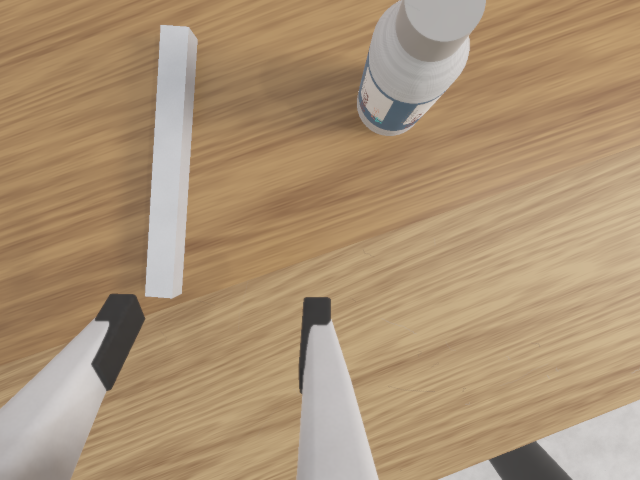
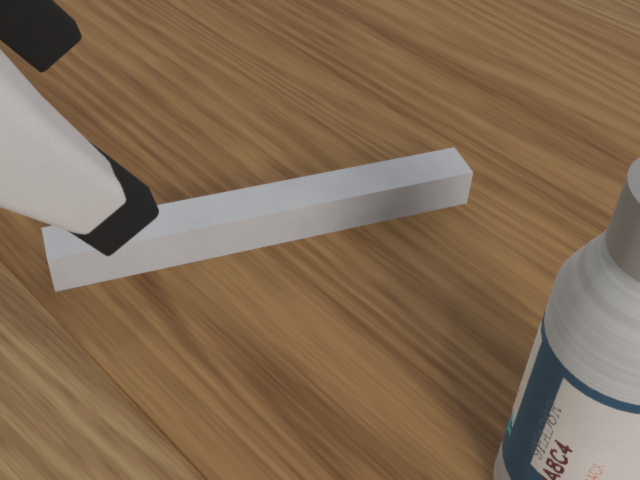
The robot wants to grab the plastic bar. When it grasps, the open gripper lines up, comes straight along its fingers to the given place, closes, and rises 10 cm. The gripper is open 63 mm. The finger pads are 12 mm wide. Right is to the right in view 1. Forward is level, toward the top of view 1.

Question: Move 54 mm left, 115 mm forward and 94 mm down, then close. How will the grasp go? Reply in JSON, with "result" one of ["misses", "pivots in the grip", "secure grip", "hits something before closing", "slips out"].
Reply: {"result": "secure grip"}

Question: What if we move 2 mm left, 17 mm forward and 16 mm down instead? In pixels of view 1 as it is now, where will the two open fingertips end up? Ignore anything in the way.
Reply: (153, 260) and (301, 262)

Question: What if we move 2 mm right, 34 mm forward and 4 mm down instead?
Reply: (148, 218) and (308, 220)

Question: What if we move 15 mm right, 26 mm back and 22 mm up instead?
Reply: (156, 399) and (345, 403)
